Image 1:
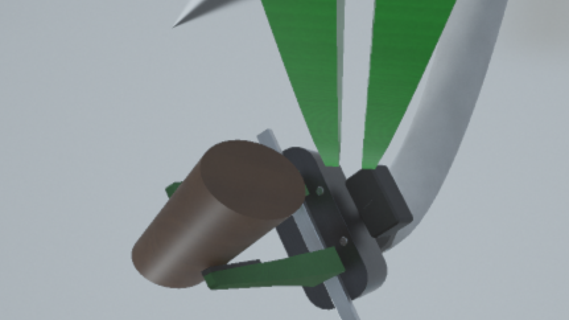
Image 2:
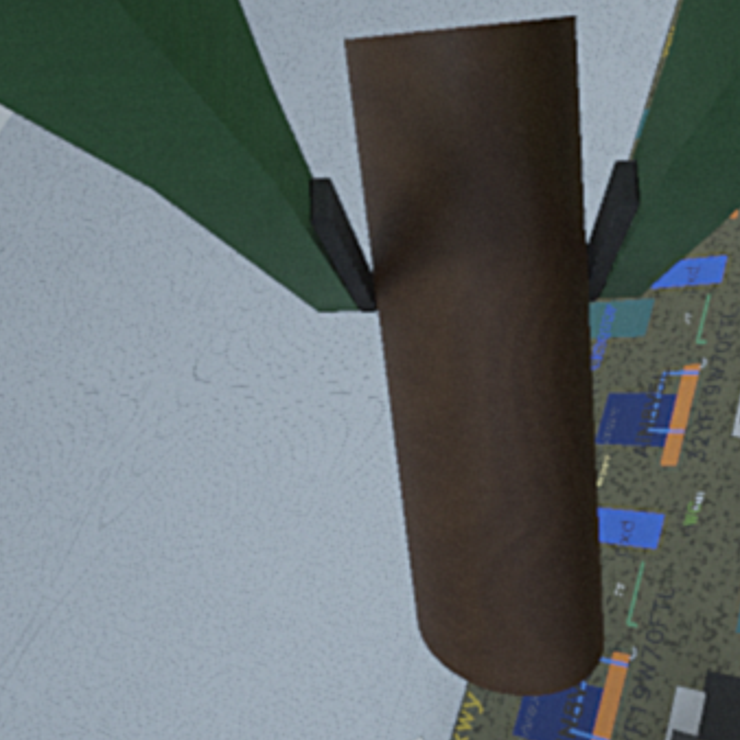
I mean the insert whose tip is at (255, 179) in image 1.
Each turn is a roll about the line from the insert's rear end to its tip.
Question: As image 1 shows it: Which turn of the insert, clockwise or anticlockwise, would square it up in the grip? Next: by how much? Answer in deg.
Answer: Anticlockwise, 26 degrees
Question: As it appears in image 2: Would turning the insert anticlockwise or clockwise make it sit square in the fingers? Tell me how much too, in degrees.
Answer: Clockwise, 26 degrees
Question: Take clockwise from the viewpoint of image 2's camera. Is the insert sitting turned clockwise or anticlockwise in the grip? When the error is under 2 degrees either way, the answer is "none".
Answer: Anticlockwise
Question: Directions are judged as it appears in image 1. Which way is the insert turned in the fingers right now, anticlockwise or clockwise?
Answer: Clockwise
